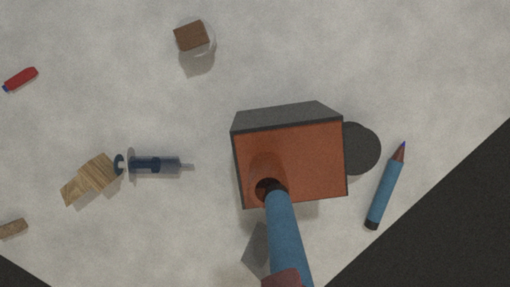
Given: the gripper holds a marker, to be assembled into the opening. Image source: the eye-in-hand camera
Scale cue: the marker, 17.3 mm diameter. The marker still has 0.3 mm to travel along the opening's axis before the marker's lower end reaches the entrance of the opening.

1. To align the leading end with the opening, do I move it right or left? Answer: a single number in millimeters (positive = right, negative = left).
-4.9
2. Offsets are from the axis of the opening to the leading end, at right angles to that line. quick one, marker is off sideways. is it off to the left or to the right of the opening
to the right
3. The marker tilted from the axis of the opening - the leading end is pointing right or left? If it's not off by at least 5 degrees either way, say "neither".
neither
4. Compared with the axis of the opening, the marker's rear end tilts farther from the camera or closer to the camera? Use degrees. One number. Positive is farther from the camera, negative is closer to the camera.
0
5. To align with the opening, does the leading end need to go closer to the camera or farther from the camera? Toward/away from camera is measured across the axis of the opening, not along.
Closer
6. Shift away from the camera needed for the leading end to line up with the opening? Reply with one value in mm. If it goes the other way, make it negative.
-3.4
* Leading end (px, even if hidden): (276, 194)
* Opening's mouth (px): (268, 190)
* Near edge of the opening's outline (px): (266, 177)
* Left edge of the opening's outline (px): (254, 192)
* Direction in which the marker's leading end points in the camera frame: [0.00, -0.26, 0.97]
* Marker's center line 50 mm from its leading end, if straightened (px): (283, 233)
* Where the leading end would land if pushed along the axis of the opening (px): (276, 194)
